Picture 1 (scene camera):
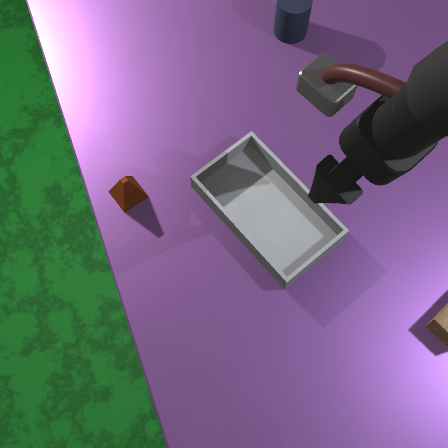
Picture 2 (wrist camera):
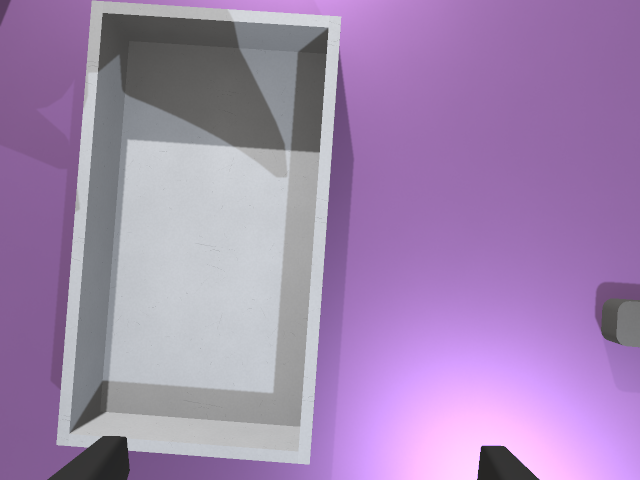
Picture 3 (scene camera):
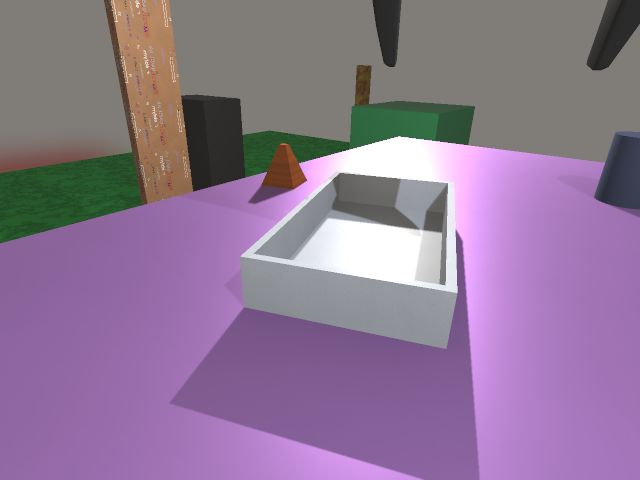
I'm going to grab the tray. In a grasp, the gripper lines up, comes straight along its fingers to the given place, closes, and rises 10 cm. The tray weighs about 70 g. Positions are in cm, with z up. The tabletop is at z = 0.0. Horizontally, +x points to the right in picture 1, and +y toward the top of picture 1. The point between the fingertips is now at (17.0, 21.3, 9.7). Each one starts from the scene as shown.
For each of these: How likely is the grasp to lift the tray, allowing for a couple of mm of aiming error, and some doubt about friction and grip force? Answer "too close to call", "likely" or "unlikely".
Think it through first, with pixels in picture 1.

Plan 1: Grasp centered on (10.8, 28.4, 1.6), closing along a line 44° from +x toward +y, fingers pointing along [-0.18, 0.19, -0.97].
Open fingertips: (242, 168) and (283, 132)
Their height above the table: 1.6 cm
Way in: clear.
The fingers overlap it by 1.0 cm from their tips.
Width at the pads: 0.4 cm
Once gripped, the pads press on it head-on.
Weight: about 70 g
Center of mass: (267, 209)
The pads can hold that.
Answer: likely

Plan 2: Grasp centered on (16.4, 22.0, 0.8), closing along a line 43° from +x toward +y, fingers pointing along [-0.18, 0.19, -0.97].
Open fingertips: (296, 227) and (337, 189)
Their height above the table: 0.8 cm
Way in: clear.
The fingers overlap it by 1.8 cm from their tips.
Width at the pads: 0.3 cm
Once gripped, the pads press on it head-on.
Weight: about 70 g
Center of mass: (267, 209)
The pads can hold that.
Answer: likely

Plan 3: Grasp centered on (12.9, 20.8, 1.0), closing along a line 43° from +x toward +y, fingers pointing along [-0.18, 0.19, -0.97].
Open fingertips: (262, 237) and (305, 199)
Their height above the table: 1.0 cm
Way in: a finger hits the tray at (313, 198).
Answer: unlikely

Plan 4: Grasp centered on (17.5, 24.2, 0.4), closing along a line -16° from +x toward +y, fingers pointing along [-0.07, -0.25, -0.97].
Open fingertips: (296, 183) and (354, 198)
Their height above the table: 0.4 cm
Way in: a finger hits the tray at (294, 179).
Answer: unlikely

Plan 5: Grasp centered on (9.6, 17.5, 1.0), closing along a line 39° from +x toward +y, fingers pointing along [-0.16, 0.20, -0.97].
Open fingertips: (228, 266) and (276, 230)
Their height above the table: 1.0 cm
Way in: clear.
The fingers overlap it by 1.6 cm from their tips.
Width at the pads: 0.3 cm
Once gripped, the pads press on it head-on.
Weight: about 70 g
Center of mass: (267, 209)
The pads can hold that.
Answer: likely

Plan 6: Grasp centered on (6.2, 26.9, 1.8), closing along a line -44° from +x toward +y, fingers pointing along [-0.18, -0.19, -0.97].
Open fingertips: (198, 144) and (241, 180)
Their height above the table: 1.8 cm
Way in: clear.
The fingers overlap it by 0.8 cm from their tips.
Width at the pads: 0.4 cm
Once gripped, the pads press on it head-on.
Weight: about 70 g
Center of mass: (267, 209)
The pads can hold that.
Answer: likely
